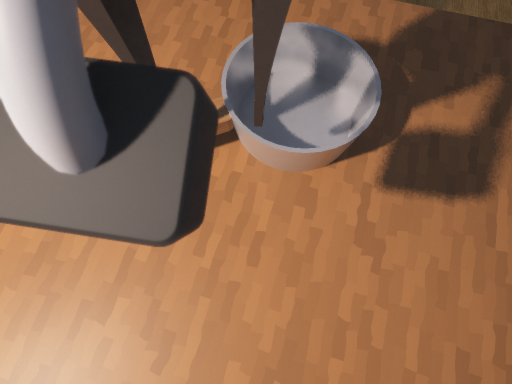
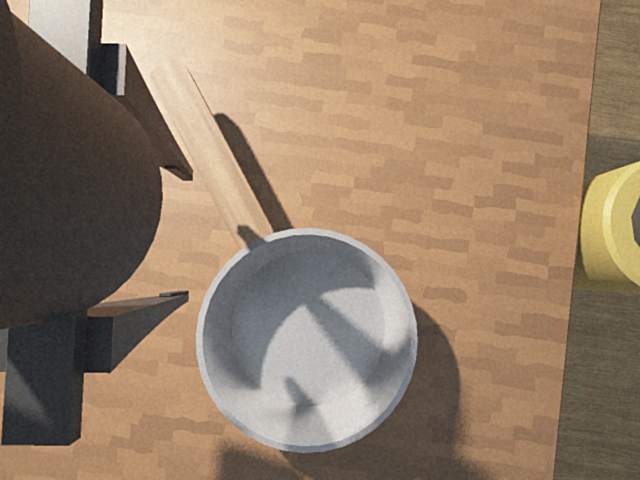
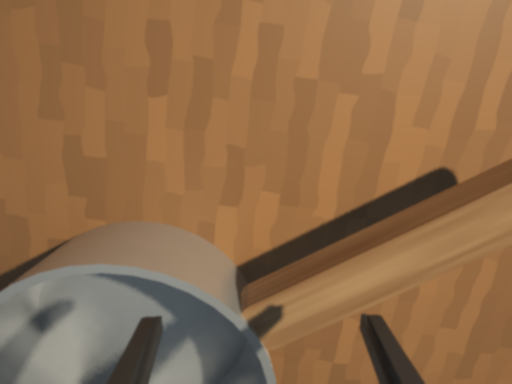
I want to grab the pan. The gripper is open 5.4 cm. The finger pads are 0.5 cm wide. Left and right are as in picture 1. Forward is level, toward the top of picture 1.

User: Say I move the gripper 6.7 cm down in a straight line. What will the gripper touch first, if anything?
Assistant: The pan
